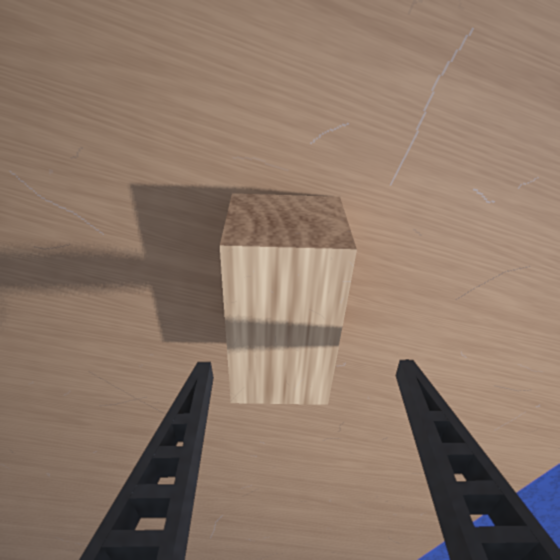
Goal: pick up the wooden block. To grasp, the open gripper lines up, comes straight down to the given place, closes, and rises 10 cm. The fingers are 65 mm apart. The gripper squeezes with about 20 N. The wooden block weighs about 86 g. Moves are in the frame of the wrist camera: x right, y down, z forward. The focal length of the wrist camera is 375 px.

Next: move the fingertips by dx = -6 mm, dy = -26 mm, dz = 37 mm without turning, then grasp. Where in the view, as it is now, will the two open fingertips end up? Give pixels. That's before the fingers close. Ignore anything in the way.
(213, 292) and (357, 291)

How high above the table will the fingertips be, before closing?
9 mm

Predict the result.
It's held firmly, and lifts cleanly.

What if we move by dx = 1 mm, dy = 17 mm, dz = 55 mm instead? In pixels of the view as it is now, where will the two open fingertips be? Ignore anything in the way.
(234, 376) and (364, 375)

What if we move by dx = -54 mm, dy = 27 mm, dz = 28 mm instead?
(96, 417) and (248, 415)

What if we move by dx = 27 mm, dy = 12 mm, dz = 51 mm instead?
(287, 369) and (420, 367)

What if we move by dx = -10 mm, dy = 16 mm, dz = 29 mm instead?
(201, 391) and (353, 390)
